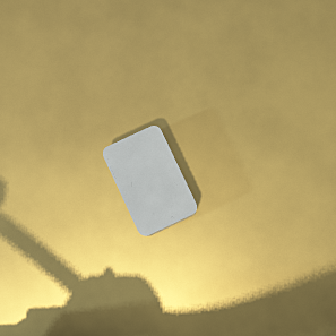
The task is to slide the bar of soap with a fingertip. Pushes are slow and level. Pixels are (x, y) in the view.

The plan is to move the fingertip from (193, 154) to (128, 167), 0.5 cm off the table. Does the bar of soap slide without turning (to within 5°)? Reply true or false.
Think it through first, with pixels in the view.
In the view, it goes mostly left.
The center of mass is at (150, 181).
The push's line passes above the center of mass.
Pushing left, above the center of mass, turns it counterclockwise.
Answer: false
